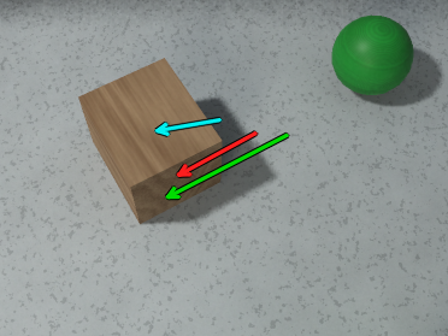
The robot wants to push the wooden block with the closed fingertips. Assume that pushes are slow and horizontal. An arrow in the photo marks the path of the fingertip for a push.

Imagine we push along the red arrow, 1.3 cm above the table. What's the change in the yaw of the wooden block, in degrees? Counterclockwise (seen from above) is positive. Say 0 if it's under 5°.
-39
